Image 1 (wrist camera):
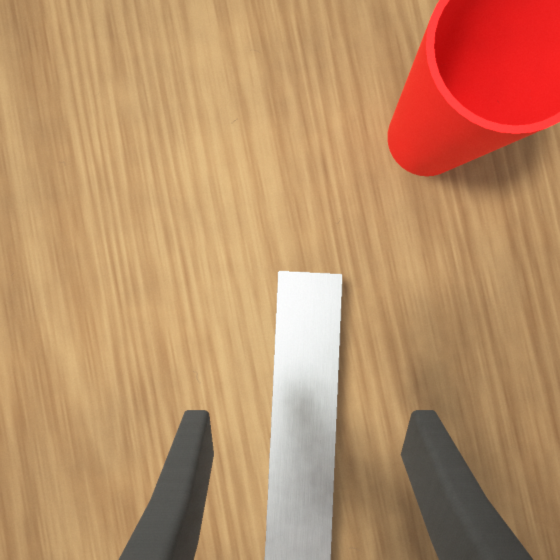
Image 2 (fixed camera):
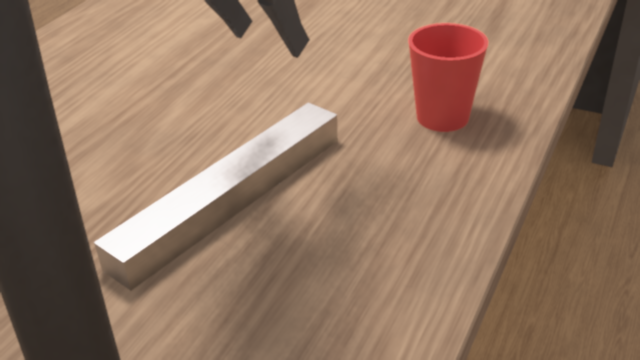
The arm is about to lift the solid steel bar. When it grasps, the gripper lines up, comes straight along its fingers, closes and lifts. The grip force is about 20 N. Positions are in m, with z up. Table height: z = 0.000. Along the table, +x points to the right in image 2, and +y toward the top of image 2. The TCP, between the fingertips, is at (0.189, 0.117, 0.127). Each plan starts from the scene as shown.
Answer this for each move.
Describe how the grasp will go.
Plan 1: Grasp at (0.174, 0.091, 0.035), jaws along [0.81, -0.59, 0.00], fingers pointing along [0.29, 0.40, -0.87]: It slips out as the fingers close.
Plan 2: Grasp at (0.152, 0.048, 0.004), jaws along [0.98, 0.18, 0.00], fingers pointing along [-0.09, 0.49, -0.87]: A finger hits the solid steel bar on the way in.
